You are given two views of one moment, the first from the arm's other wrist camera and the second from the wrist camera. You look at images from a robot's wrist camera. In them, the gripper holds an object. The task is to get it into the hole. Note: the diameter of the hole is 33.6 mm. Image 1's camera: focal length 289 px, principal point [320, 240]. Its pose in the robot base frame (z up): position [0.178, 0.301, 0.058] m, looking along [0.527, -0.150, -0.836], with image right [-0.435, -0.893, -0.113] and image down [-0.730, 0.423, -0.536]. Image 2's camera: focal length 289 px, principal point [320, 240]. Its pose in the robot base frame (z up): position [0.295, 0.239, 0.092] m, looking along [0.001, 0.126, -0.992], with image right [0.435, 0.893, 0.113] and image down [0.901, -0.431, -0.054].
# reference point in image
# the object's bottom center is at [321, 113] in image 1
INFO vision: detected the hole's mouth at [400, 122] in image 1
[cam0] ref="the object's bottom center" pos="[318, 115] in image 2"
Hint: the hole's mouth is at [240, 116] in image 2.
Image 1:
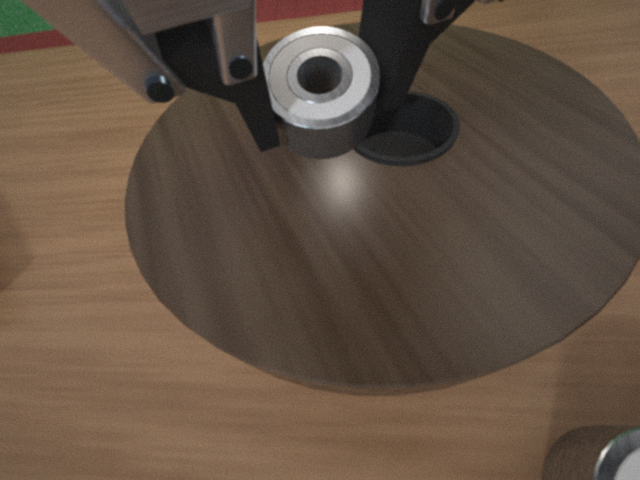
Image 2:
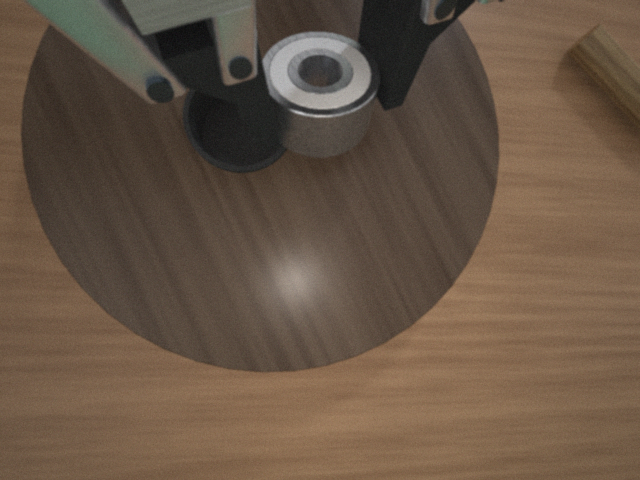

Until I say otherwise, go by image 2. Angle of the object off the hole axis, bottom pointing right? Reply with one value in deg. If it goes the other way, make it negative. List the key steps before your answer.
Bottom at [318, 115]
10 mm back along its center line: [319, 89]
If it were straight, that would be at [322, 99]
The difference has a component of 1.5 px left
At about 3.37 px/mm, that's 1.5 / 3.37 = 0.4 mm
Its rear end leans asin(0.4 / 10) = 2° that way, so its bottom points right
Final answer: 2

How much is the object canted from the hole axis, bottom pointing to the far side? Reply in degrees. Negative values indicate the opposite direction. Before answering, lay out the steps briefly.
If it were straight, the object would be seen about 27° from end-on
It's seen about 46° from end-on
Its rear end leans 46 - 27 = 19° to the far side, so its bottom points to the near side
Final answer: -19

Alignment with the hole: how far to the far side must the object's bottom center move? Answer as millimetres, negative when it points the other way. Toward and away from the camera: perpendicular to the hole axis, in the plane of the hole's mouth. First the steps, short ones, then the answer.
Image 2: bottom at [318, 115], hole at [240, 116]
Image 1: bottom at [321, 113], hole at [400, 122]
Let g be the gap along the axis, d the offset away from image 2's camera, and s the offset to the right in image 2
s ≈ 25.8 mm
In image 2 it looks -5.8 mm out along the axis: 0.45 g + 0.86 d - 0.23 s = -5.8
In image 1 it looks 1.7 mm out along the axis: 0.81 g - 0.56 d - 0.17 s = 1.7
Solving: g = 5.6 mm, d = -2.8 mm
Final answer: 2.8

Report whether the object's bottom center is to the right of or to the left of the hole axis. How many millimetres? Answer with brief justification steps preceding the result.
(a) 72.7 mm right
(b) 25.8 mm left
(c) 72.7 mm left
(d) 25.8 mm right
Bottom at [318, 115], hole at [240, 116]
Gap along the axis ≈ 5.7 mm
Pushed straight in, it lands at [316, 123]
Its miss has a component of 76.0 px right
Scale that way ≈ 2.95 px/mm
Offset = 76.0 / 2.95 = 25.8 mm
Final answer: d

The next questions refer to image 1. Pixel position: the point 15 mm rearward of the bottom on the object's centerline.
[319, 78]

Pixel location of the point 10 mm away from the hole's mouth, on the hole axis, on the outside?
[404, 93]

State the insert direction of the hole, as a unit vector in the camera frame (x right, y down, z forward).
[0.11, 0.54, 0.84]

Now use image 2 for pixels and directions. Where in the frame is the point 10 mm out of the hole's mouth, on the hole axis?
[234, 101]

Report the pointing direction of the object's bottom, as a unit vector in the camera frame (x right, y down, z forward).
[-0.04, 0.38, 0.92]

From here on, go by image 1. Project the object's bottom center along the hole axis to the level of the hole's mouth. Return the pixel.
[323, 128]

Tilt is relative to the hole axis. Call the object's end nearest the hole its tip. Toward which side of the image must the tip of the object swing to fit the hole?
Right

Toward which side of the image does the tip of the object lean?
Left
